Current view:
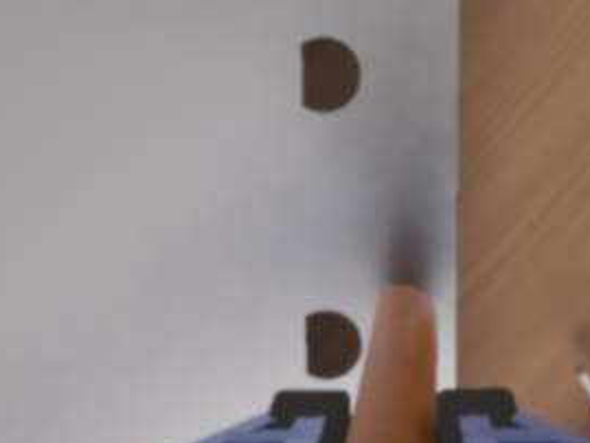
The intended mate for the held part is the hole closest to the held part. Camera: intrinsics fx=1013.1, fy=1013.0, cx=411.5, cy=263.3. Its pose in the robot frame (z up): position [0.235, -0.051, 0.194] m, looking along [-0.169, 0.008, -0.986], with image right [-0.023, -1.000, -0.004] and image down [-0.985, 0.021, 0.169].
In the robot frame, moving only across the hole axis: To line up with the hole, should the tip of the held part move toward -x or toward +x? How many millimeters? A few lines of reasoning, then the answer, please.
Move to the right ≈ -13.4 mm, along [-0.02, -1.00, 0.00]
Move toward the bottom of the picture ≈ 5.9 mm, along [-1.00, 0.02, 0.00]
x: -13.4 × -0.02 + 5.9 × -1.0 = -5.6 mm
Answer: 5.6 mm -x
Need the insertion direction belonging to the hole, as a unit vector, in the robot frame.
[0.00, 0.00, -1.00]
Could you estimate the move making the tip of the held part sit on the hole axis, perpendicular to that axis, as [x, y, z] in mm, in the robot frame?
[-5.6, 13.5, 0.0]
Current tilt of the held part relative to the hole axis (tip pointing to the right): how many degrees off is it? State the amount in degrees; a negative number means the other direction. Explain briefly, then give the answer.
Tip at [401, 320]
50 mm back along its center line: [386, 437]
If it were straight, that would be at [395, 412]
The difference has a component of 9.5 px to the left
At about 8.2 px/mm, that's 9.5 / 8.2 = 1.2 mm
Its rear end leans asin(1.2 / 50) = 1° that way, so its tip points to the right
Answer: 1
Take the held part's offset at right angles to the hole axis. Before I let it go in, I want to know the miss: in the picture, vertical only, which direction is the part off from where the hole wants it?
Up
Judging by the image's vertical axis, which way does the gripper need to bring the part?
Down
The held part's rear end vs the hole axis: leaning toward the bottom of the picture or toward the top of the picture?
down
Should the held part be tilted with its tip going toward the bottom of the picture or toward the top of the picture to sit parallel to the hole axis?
down
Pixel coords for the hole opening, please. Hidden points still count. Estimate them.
[326, 345]
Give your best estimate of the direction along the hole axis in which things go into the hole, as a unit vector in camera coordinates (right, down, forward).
[0.00, -0.17, 0.99]
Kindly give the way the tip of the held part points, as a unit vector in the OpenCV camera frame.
[0.03, -0.23, 0.97]
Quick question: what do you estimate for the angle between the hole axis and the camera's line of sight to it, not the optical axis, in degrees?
15
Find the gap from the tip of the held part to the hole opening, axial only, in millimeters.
5.9
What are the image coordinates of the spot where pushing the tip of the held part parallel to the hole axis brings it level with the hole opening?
[401, 312]
